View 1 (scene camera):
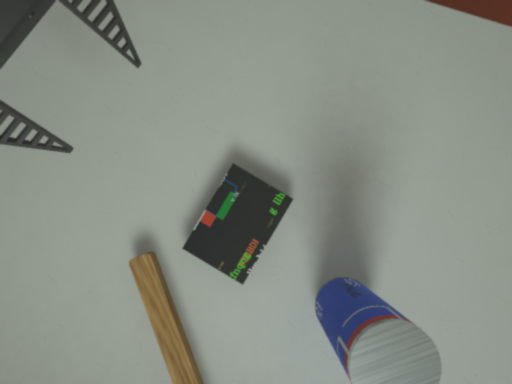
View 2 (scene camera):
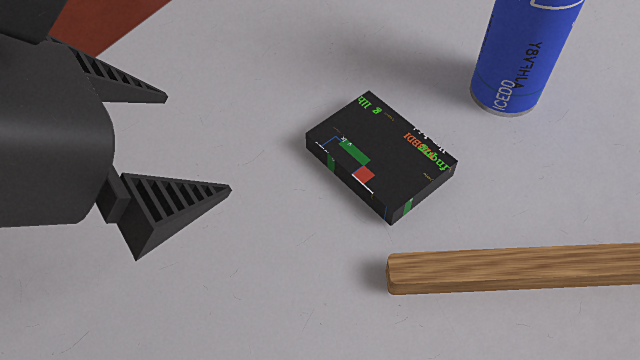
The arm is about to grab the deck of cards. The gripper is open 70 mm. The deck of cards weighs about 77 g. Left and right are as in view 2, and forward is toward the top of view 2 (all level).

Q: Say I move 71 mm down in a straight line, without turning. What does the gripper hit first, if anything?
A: Nothing
